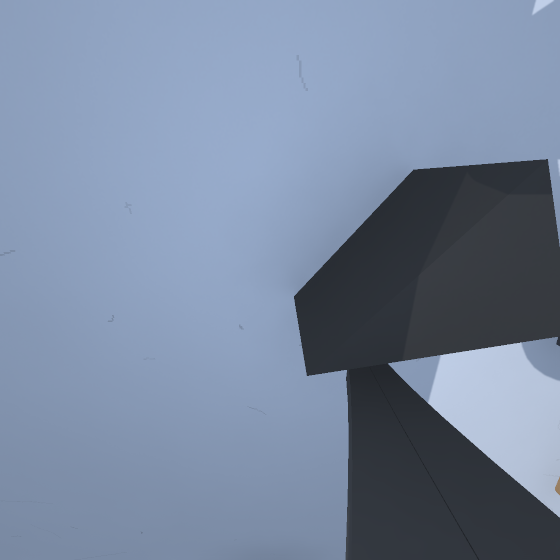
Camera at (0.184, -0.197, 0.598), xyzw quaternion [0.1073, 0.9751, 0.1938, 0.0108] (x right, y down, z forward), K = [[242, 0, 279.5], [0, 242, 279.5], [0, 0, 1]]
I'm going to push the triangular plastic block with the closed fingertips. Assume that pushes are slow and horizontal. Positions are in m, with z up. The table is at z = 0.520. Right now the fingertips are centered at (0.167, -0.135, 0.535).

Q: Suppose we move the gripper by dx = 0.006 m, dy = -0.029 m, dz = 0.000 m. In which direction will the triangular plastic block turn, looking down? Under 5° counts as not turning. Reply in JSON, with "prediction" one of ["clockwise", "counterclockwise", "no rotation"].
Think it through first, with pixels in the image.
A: The push goes from (364, 367) to (333, 293).
In the image, it goes mostly up.
The center of mass is at (412, 269). Projected to the push's height, it's at (404, 264).
The push's line passes left of the center of mass.
Pushing up, left of the center of mass, turns it clockwise.
Answer: {"prediction": "clockwise"}

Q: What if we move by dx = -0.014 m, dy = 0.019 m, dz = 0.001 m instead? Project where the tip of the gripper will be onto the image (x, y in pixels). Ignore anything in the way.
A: (410, 403)

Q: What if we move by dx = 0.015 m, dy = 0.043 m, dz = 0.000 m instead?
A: (335, 456)

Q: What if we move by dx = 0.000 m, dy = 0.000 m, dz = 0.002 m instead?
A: (366, 372)

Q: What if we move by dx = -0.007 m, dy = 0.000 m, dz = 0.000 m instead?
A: (385, 363)

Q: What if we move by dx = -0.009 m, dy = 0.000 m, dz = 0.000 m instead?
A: (390, 362)

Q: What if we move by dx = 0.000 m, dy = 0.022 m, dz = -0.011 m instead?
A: (358, 388)

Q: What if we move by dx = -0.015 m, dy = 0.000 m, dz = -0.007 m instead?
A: (399, 345)
